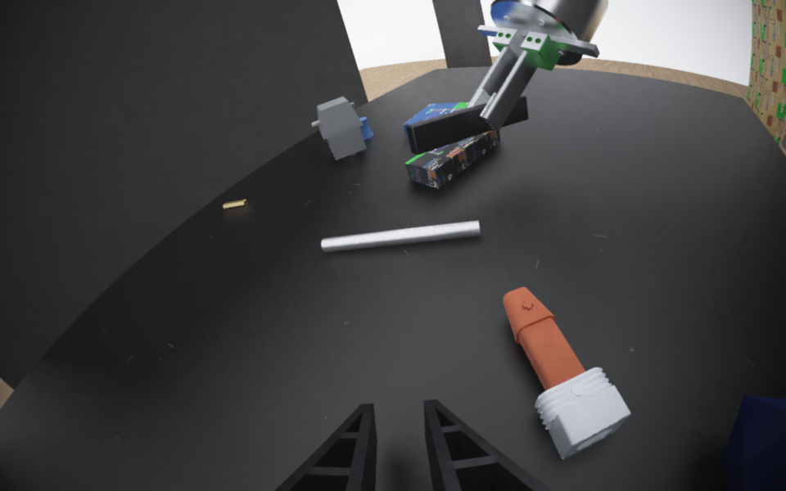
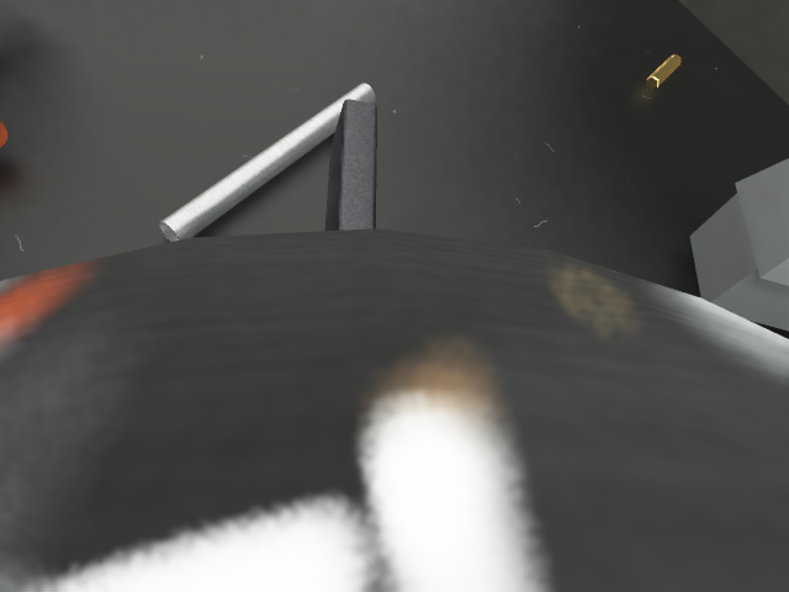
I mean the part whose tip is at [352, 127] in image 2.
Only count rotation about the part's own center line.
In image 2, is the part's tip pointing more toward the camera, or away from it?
away
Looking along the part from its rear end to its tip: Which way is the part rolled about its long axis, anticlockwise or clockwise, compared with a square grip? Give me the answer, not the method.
clockwise
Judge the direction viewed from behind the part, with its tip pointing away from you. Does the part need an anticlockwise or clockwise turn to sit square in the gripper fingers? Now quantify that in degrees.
anticlockwise, 11°
